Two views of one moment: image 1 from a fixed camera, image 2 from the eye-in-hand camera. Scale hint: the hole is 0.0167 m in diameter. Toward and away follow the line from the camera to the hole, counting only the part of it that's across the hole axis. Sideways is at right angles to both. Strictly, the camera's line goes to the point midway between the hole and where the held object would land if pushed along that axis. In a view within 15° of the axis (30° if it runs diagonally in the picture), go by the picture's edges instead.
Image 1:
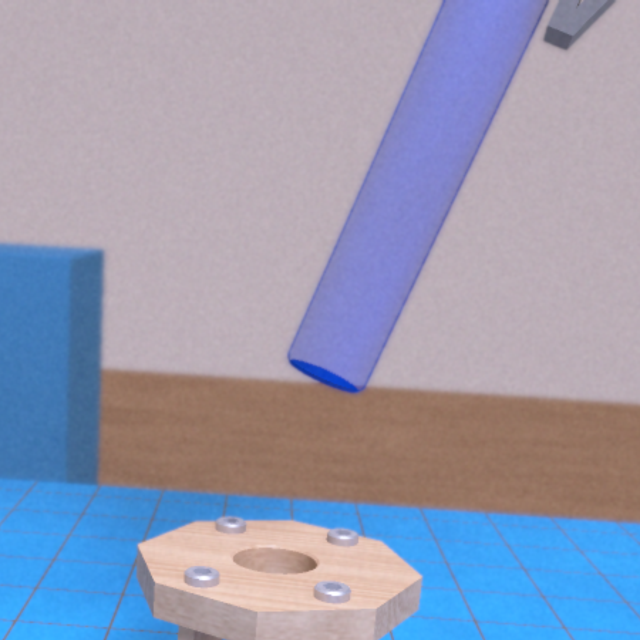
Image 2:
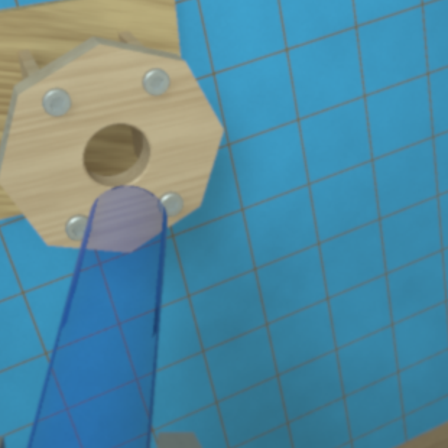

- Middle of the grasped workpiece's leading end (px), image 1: [323, 376]
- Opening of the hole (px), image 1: [274, 558]
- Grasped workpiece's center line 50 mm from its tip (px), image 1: [448, 103]
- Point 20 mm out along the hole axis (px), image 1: [282, 460]
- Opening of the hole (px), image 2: [117, 156]
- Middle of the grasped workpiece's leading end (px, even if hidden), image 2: [128, 218]
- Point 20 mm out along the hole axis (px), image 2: [140, 191]
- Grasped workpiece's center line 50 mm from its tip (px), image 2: [99, 391]
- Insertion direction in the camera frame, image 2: [-0.36, -0.36, 0.86]
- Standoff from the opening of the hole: 37.5 mm
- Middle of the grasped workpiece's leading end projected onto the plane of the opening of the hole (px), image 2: [88, 146]
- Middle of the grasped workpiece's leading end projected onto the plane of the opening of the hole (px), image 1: [306, 569]
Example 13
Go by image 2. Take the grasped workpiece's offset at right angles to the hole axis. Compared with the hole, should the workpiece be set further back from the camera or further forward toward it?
Further back
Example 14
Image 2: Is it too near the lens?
Yes
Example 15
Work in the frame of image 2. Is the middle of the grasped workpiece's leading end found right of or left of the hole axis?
Left
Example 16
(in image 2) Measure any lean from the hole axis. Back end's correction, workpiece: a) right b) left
a
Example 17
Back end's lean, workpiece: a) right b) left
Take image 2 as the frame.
b
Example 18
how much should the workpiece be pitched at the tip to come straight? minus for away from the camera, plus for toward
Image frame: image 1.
+3°
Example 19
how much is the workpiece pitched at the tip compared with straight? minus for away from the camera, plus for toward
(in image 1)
-3°
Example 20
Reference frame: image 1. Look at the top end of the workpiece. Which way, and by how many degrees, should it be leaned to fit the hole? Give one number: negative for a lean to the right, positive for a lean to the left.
+19°
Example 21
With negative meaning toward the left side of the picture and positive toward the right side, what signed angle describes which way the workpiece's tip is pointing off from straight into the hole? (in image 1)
-19°
